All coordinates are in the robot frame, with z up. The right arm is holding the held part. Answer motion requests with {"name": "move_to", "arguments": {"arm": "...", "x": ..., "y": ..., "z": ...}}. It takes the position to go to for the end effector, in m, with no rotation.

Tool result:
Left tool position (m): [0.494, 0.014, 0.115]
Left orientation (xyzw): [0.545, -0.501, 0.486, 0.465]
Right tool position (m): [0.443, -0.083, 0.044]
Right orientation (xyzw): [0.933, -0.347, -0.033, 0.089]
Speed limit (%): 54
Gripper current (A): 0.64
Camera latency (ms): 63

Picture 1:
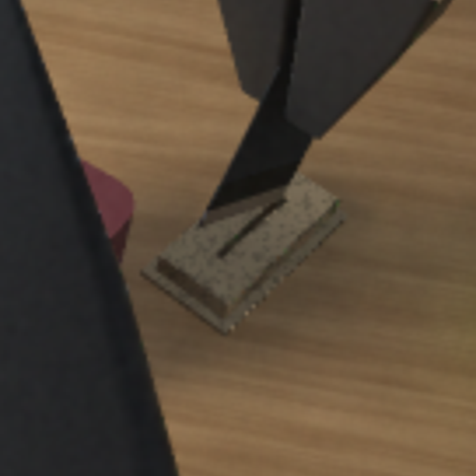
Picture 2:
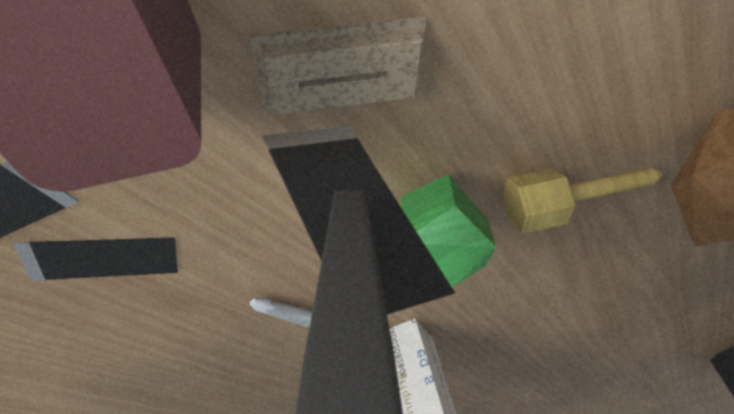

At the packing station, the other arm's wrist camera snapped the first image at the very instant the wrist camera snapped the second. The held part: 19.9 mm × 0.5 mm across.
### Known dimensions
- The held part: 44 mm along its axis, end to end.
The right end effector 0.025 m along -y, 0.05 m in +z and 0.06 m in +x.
{"name": "move_to", "arguments": {"arm": "right", "x": 0.503, "y": -0.108, "z": 0.094}}

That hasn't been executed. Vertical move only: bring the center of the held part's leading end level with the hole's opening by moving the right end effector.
{"name": "move_to", "arguments": {"arm": "right", "x": 0.443, "y": -0.083, "z": 0.030}}
